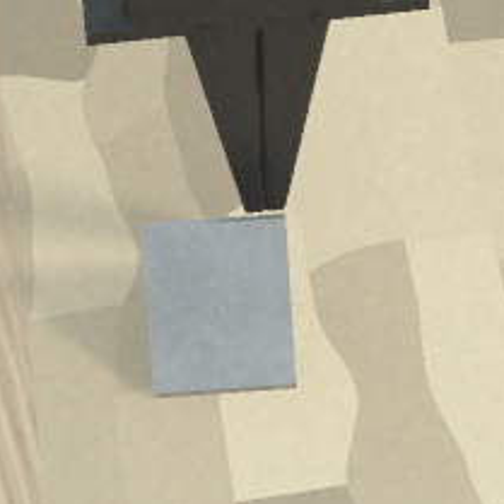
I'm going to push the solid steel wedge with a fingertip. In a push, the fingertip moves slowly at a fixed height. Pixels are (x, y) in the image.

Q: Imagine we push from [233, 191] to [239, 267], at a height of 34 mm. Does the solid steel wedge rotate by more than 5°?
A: Yes
